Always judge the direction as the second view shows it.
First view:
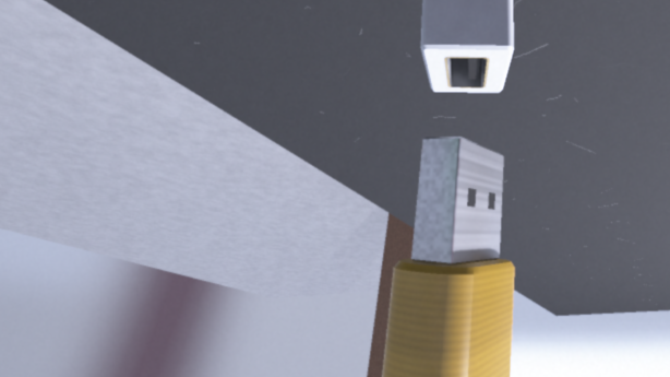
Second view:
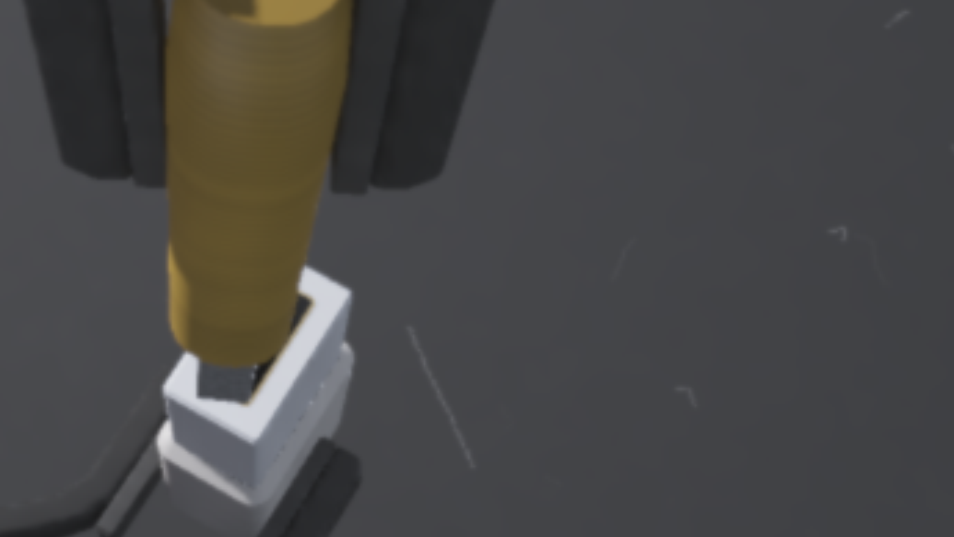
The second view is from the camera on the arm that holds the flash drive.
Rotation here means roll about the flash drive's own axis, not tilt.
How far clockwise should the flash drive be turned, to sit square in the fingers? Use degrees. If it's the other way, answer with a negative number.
-3.6
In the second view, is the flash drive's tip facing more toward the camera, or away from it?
away
